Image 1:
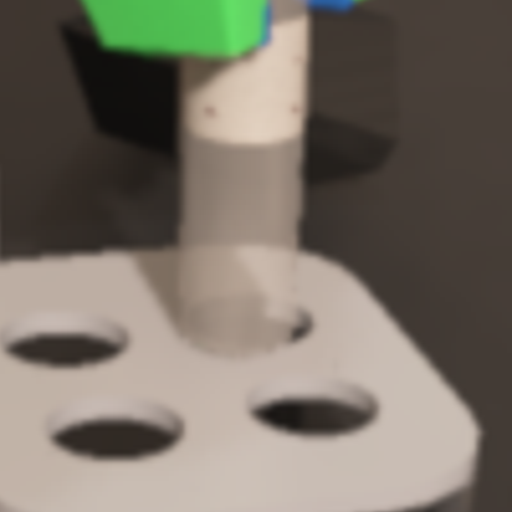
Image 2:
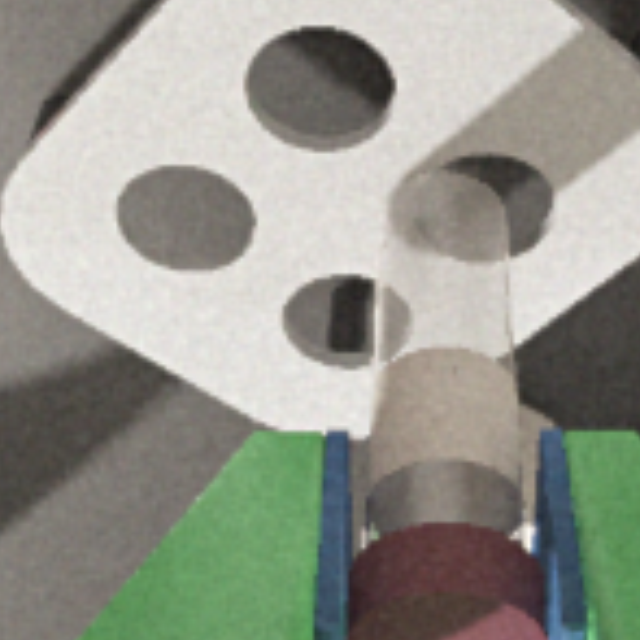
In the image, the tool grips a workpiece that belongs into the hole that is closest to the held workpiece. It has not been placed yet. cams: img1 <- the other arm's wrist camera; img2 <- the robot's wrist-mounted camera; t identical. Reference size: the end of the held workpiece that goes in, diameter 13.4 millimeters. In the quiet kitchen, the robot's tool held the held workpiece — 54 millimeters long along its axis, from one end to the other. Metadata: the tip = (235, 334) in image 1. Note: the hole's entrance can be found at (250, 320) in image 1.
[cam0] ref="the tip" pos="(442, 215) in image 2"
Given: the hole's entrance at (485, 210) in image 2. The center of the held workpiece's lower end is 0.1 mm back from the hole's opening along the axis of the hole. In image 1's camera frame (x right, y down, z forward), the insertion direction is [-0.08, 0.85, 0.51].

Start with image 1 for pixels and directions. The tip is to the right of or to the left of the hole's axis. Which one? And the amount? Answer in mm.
Left, 2 mm

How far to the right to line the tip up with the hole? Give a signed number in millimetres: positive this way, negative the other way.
2

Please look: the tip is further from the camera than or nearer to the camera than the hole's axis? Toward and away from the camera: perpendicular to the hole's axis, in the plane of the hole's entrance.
Nearer
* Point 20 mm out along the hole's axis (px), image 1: (256, 163)
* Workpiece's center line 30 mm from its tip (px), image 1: (243, 90)
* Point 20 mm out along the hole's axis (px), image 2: (491, 343)
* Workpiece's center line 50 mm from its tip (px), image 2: (445, 613)
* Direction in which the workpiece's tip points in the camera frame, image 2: [0.01, -0.68, 0.74]
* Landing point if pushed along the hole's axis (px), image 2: (442, 214)
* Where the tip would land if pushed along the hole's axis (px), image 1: (235, 335)
